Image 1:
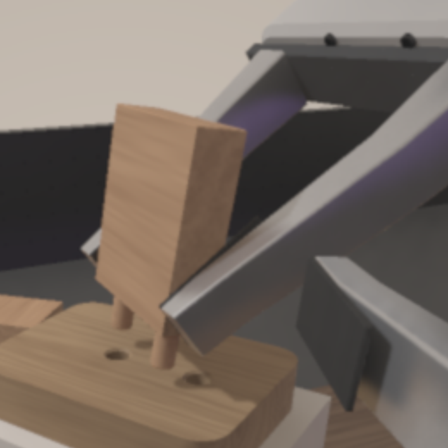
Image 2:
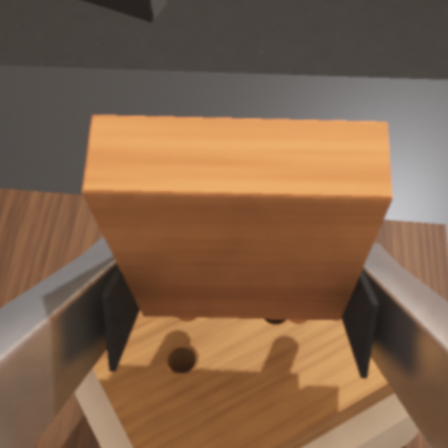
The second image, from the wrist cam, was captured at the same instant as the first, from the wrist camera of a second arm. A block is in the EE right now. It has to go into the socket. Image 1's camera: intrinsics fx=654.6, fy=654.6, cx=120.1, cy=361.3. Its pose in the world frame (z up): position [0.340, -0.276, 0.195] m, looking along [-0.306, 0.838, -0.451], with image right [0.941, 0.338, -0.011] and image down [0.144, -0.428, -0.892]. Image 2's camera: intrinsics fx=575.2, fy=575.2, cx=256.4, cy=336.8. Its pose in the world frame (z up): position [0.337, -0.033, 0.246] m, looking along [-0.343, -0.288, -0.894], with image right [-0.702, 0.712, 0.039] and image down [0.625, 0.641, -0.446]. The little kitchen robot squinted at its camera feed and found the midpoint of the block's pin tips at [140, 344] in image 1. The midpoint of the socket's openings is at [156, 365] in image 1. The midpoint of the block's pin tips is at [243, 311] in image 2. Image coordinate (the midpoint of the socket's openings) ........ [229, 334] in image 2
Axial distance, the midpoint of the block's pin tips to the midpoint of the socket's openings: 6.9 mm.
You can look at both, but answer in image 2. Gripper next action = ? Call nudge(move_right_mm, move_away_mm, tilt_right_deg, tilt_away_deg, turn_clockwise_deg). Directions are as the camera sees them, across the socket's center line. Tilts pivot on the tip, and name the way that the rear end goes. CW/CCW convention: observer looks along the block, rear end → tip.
nudge(-3.8, -4.1, 2, 8, -32)

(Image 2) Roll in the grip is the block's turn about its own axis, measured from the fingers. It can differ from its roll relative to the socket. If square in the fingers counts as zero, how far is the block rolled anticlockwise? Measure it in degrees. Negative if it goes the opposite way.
0

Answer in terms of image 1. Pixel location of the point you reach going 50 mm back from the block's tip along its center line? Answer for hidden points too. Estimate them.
[163, 193]

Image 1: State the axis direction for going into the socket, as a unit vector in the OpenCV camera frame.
[0.01, 0.89, 0.45]

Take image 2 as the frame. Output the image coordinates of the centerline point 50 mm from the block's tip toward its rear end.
[240, 222]

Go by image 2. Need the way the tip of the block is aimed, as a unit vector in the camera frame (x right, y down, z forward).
[-0.01, 0.32, 0.95]

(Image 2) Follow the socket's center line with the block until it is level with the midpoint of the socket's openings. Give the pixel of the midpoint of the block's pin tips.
[242, 322]

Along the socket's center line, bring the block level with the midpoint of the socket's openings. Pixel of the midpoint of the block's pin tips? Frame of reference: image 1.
[140, 363]
